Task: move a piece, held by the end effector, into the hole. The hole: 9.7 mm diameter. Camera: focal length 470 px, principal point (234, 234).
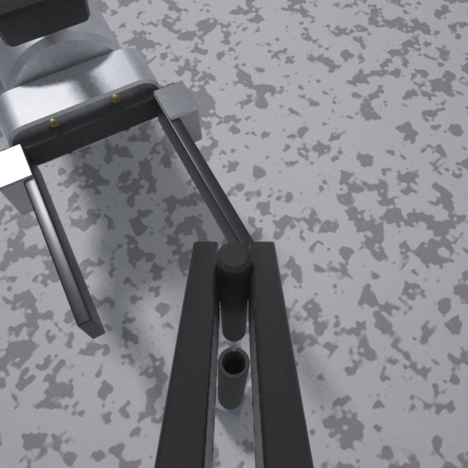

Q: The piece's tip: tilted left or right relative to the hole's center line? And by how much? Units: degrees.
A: Right, 1 degree
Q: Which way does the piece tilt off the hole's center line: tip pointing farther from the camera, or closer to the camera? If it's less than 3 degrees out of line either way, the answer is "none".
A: none
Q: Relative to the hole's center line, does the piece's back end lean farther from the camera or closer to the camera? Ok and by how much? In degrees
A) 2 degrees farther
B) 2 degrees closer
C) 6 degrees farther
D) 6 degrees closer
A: B
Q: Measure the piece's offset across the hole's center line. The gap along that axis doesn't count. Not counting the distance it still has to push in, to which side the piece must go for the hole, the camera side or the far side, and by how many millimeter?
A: To the far side, 1 mm.
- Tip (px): (234, 349)
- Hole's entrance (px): (233, 362)
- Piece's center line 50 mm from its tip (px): (233, 301)
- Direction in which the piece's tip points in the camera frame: [0.00, 0.48, 0.88]
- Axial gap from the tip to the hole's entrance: 2.1 cm
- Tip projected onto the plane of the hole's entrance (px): (232, 365)
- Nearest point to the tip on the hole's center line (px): (235, 346)
